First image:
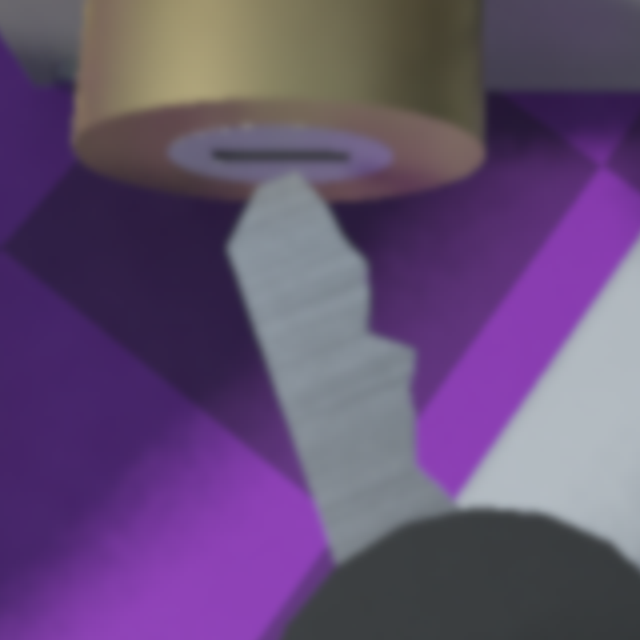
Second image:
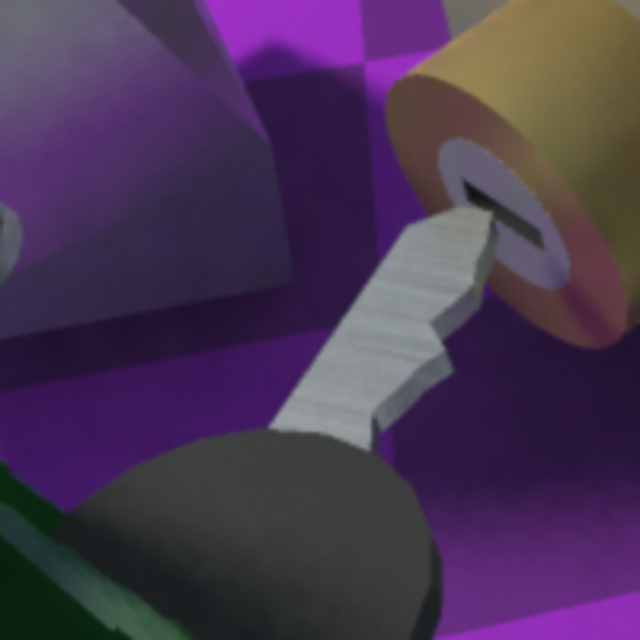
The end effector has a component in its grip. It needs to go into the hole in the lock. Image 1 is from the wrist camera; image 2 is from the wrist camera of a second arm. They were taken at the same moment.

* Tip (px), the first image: (280, 183)
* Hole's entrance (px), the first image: (281, 155)
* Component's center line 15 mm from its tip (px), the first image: (360, 406)
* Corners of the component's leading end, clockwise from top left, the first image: (258, 186), (297, 171), (301, 180), (263, 194)
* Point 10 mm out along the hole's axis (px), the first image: (275, 309)
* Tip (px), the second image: (480, 220)
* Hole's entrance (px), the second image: (503, 215)
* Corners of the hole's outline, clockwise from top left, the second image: (461, 176), (541, 230), (546, 254), (467, 200)
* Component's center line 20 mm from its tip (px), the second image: (349, 421)
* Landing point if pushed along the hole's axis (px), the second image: (501, 203)
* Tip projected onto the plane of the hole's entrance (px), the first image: (281, 150)
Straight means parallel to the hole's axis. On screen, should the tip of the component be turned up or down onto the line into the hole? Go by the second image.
down
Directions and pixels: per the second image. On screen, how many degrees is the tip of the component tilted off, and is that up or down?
16°, up
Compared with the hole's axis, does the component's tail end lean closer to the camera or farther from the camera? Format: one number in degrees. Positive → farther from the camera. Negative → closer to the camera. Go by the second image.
-14
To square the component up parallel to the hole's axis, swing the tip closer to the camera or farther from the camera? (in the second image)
Closer
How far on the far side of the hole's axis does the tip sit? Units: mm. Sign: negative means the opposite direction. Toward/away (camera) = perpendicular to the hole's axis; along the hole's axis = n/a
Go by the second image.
-1.2
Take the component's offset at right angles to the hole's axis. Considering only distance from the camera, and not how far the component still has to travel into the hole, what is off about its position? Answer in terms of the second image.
It is too close to the camera
